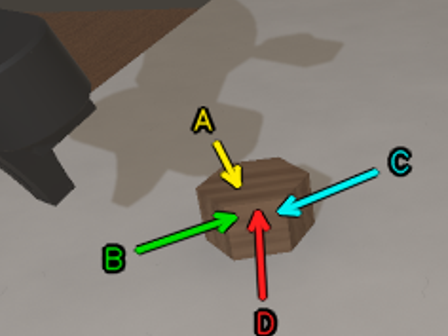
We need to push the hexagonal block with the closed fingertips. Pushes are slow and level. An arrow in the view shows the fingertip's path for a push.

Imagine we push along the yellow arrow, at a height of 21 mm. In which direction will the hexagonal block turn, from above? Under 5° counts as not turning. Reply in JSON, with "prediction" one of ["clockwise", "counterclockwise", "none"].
{"prediction": "counterclockwise"}

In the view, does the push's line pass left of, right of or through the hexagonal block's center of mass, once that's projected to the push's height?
Left of it

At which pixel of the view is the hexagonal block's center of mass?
(257, 206)

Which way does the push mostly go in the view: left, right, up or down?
down

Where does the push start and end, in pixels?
From (216, 143) to (237, 184)
